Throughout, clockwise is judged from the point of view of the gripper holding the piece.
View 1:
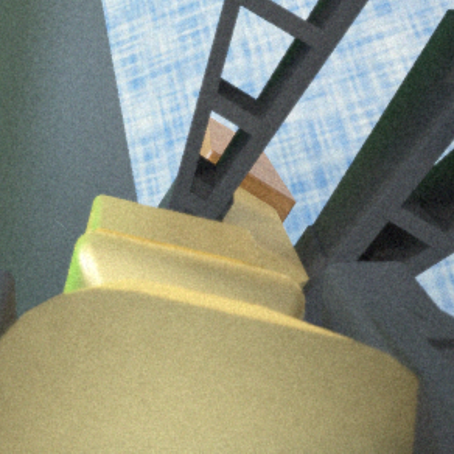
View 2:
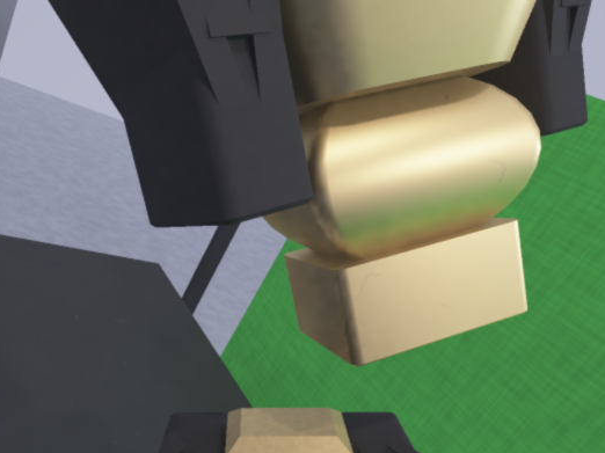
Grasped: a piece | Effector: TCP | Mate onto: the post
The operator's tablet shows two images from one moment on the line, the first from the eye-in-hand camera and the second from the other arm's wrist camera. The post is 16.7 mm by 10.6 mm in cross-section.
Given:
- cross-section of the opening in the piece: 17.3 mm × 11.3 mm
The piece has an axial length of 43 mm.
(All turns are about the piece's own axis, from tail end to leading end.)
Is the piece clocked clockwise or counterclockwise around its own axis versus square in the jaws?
clockwise
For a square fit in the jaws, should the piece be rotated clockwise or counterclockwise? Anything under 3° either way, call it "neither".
counterclockwise
